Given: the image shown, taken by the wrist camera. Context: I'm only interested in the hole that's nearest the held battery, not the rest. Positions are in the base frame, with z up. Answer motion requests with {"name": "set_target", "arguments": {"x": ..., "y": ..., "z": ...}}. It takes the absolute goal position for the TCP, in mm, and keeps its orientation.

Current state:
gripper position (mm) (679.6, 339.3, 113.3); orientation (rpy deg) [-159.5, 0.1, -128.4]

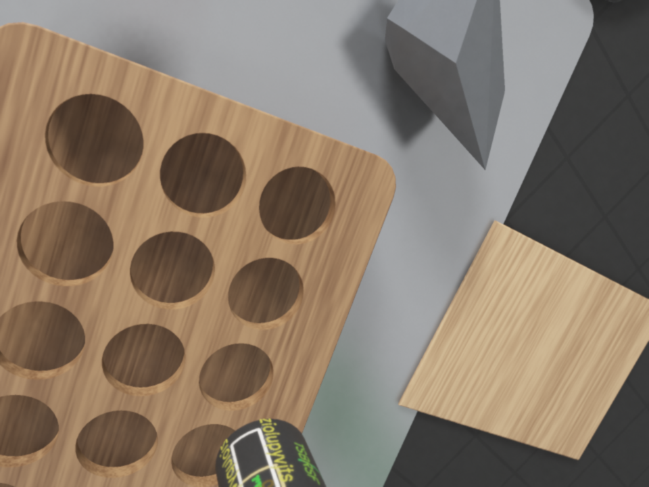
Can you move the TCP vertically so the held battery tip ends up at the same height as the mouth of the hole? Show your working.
Now at (679.6, 339.3, 113.3)
Move by (0.0, 0.0, -37.2)
x: 679.6 + 0.0 = 679.6
y: 339.3 + 0.0 = 339.3
z: 113.3 - 37.2 = 76.1
Final answer: {"name": "set_target", "arguments": {"x": 679.6, "y": 339.3, "z": 76.1}}
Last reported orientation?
[-159.5, 0.1, -128.4]
